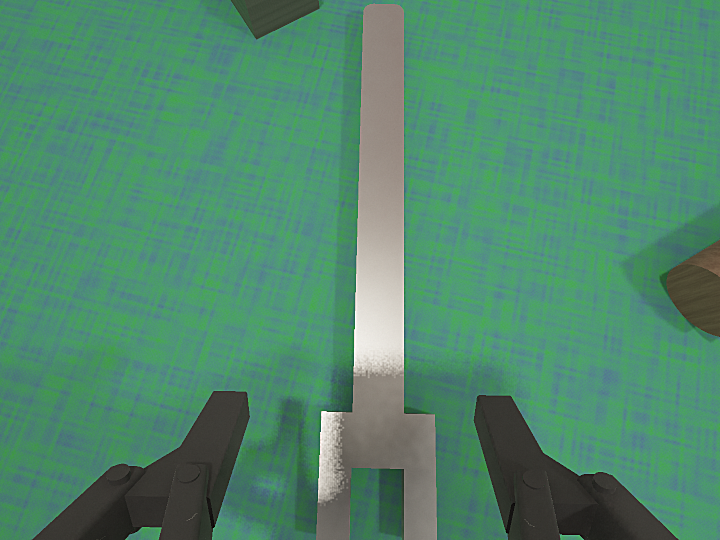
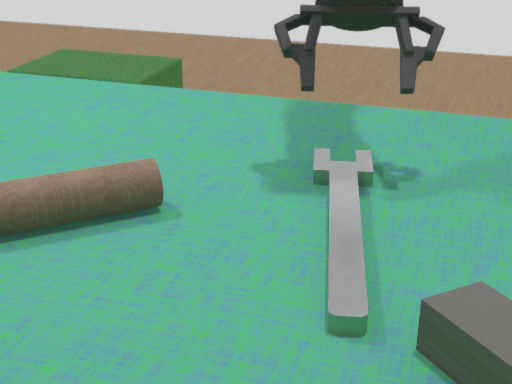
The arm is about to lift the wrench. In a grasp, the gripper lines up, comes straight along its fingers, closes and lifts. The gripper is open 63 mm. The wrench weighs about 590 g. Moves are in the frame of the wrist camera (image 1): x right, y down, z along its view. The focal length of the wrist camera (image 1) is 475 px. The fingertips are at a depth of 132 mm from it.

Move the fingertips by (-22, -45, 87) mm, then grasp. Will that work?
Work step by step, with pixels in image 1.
Open fingertips: (245, 254) and (381, 255)
Their height above the table: 6 mm
Way in: a finger hits the wrench at (383, 276).
Answer: No.

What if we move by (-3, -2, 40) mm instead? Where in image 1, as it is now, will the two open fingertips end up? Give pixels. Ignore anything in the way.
(265, 368) and (439, 371)

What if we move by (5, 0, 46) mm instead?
(290, 370) and (458, 372)

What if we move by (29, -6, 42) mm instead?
(354, 356) and (526, 359)

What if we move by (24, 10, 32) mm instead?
(341, 409) and (524, 412)

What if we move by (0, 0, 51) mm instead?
(279, 367) and (443, 370)

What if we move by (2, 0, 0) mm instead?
(255, 405) and (482, 408)

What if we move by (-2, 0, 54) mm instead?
(274, 365) and (435, 368)
